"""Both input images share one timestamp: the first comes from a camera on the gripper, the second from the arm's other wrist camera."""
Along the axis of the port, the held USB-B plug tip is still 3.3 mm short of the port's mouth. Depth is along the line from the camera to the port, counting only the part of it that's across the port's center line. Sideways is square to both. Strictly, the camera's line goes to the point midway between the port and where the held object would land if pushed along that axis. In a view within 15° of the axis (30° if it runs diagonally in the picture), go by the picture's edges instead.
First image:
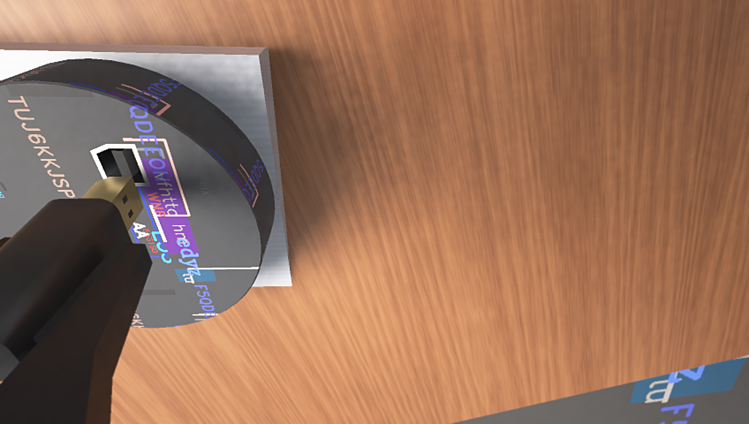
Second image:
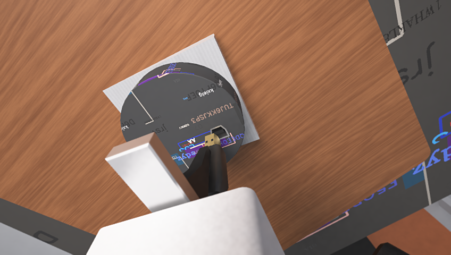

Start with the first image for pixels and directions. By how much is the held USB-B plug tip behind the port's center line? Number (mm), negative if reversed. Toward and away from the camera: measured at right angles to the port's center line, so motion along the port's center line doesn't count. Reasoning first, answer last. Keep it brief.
The first image: tip at [120, 192], port at [120, 166]
The second image: tip at [211, 138], port at [218, 133]
Let g be the gap along the axis, d the offset away from the first image's camera, and s the offset downward in the first image
s ≈ 3.5 mm
In the first image it looks 4.3 mm out along the axis: 0.66 g + 0.75 d - 0.02 s = 4.3
In the second image it looks 3.4 mm out along the axis: 0.57 g - 0.36 d + 0.74 s = 3.4
Solving: g = 3.3 mm, d = 2.9 mm
So: 2.9
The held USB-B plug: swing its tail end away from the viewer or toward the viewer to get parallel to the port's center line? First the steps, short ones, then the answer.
If it were straight, the held USB-B plug would be seen about 44° from end-on
It's seen about 40° from end-on
Its tail end leans 44 - 40 = 4° toward the viewer, so its tip points away from the viewer
So: away
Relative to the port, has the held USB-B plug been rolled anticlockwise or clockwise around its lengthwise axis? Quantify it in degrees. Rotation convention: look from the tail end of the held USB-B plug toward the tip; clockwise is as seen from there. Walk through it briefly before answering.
Across its tip, its midline runs from [101, 192] to [138, 191]
Matched to the port, that would run from [101, 193] to [138, 191]
So it's rolled about 2° clockwise
So: clockwise, 2°
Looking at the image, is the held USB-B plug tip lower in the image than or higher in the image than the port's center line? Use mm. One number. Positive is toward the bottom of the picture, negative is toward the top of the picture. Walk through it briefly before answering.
Tip at [120, 192], port at [120, 166]
Gap along the axis ≈ 3.3 mm
Pushed straight in, it lands at [127, 184]
Its miss has a component of 18.7 px toward the bottom of the picture
Scale that way ≈ 5.29 px/mm
Offset = 18.7 / 5.29 = 3.5 mm
So: 3.5
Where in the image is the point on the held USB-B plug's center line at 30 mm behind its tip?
[34, 299]
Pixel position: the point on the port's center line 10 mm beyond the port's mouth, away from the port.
[93, 190]
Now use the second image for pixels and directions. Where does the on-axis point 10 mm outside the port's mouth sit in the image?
[218, 143]
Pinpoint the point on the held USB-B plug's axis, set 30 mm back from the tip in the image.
[212, 179]
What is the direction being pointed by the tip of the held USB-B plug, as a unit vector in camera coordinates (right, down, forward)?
[-0.06, -0.62, 0.79]
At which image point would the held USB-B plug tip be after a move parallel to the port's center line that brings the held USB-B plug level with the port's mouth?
[212, 135]
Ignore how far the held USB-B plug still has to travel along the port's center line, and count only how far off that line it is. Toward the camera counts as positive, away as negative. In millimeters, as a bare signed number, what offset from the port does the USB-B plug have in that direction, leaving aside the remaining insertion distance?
-2.0
